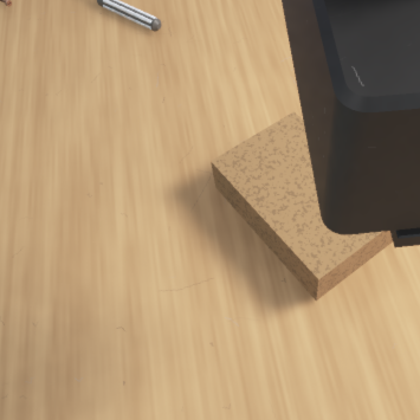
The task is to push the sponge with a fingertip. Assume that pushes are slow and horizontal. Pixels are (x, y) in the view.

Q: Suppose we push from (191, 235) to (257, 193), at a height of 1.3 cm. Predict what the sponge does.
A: It slides, and turns clockwise by about 20° (seen from above).

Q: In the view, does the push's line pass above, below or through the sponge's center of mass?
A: Above it

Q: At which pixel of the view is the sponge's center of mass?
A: (304, 199)

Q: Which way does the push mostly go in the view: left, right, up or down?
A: right
